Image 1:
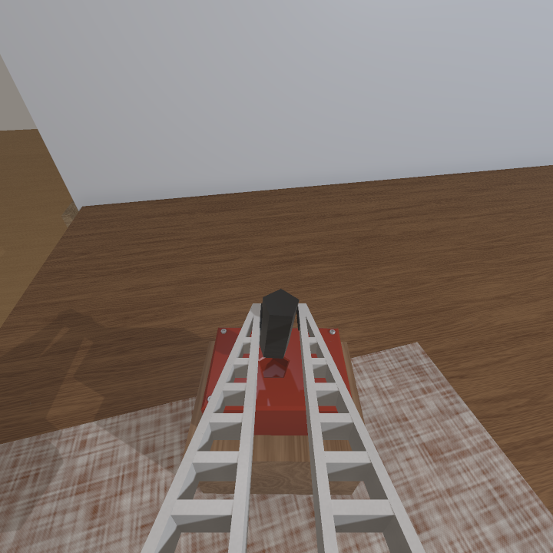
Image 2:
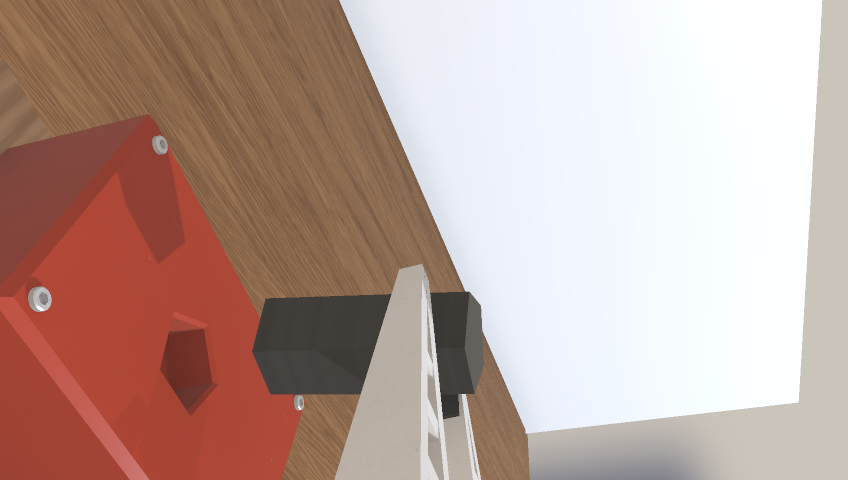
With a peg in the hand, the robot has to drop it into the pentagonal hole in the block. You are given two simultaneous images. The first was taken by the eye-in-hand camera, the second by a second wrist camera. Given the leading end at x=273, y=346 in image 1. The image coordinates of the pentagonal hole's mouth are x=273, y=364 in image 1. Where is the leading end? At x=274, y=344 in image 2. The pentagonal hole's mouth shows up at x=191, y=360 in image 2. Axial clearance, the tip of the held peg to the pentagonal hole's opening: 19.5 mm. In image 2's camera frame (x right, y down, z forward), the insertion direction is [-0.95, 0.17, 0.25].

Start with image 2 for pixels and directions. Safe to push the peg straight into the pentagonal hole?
Not yet. Tilt the peg's back end 7 deg toward the top of the picture, pivoting on its leading end. Shift the peg 0.8 mm toward the bottom of the picture and 1.0 mm toward the viewer. Then slide it straight in.
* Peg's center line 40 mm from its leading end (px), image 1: x=280, y=306
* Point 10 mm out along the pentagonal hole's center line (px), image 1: x=273, y=356
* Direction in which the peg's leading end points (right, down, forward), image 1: [-0.10, 0.71, 0.70]
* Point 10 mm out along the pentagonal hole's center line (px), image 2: x=232, y=354
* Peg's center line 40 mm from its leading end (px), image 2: x=460, y=340
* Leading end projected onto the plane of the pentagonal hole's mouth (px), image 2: x=193, y=356
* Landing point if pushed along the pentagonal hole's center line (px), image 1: x=273, y=363
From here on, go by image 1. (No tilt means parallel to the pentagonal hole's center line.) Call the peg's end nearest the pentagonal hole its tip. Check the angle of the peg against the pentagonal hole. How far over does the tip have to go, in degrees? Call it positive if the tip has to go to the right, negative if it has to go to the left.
+6°
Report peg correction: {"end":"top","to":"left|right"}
{"end":"top","to":"left"}
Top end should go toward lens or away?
away
